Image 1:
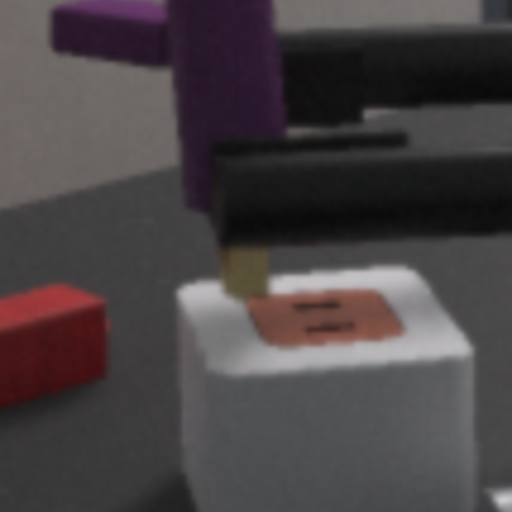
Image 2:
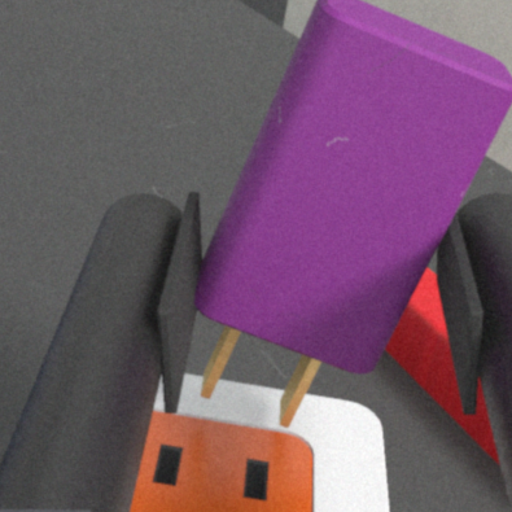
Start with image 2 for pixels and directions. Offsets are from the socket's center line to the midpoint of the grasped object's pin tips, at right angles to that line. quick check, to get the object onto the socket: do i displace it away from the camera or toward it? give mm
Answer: toward the camera, 12.4 mm

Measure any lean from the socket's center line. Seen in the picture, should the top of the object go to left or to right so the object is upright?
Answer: left

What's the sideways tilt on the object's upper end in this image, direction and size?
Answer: Right, 12°

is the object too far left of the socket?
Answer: no

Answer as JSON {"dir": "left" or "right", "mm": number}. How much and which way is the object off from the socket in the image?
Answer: {"dir": "right", "mm": 2.7}

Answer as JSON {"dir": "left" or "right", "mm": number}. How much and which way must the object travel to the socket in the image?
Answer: {"dir": "left", "mm": 2.7}

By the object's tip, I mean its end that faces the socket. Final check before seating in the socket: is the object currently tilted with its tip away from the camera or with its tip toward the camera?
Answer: It is tilted with its tip 2° toward the camera.

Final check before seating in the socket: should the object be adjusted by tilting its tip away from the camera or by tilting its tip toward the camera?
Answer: It should be adjusted by tilting its tip 2° away from the camera.

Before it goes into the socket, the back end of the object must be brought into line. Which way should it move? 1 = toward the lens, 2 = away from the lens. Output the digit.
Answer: 1
